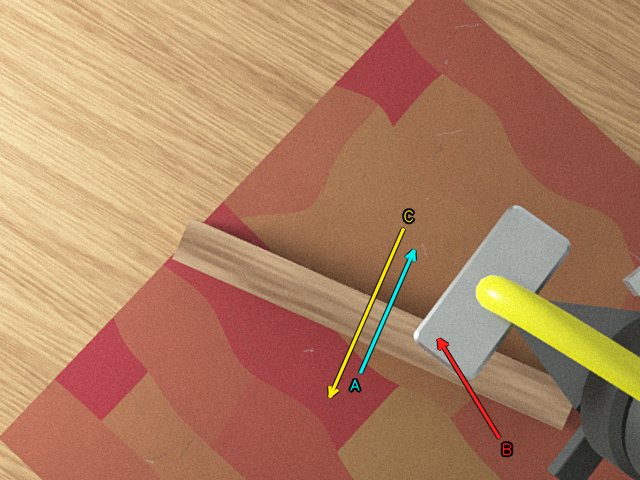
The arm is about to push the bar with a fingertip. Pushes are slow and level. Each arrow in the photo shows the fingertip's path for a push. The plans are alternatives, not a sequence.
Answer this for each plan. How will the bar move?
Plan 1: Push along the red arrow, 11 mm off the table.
It slides, and turns counterclockwise by about 10° (seen from above).
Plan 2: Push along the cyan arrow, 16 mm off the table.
It slides, and turns counterclockwise by about 30° (seen from above).
